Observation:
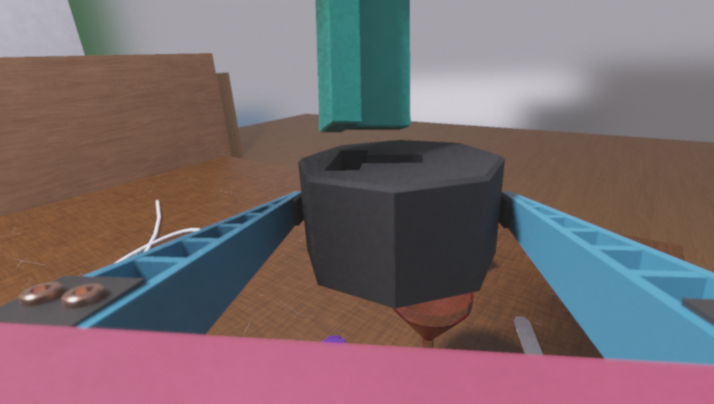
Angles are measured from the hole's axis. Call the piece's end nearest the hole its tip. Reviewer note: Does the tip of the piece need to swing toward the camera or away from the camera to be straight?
The tip needs to swing 14° away from the camera.
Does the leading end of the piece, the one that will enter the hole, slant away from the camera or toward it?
toward
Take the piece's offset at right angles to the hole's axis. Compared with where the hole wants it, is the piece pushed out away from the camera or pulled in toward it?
Pushed out
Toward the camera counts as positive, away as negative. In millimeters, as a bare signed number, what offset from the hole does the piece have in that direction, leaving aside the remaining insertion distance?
-6.5
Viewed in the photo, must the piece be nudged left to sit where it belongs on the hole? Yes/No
No
